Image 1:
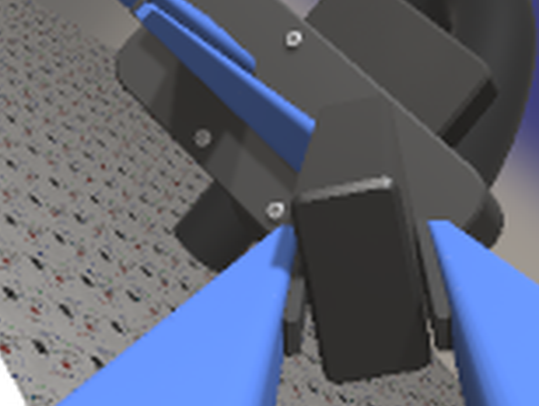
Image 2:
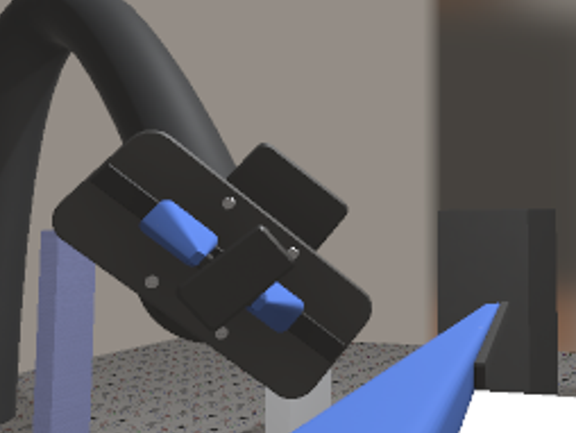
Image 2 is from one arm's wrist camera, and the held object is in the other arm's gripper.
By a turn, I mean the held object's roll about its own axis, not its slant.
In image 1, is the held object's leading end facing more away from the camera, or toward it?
away
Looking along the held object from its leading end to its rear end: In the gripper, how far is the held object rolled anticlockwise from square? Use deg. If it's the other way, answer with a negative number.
-9
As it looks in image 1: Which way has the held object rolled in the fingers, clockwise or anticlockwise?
anticlockwise
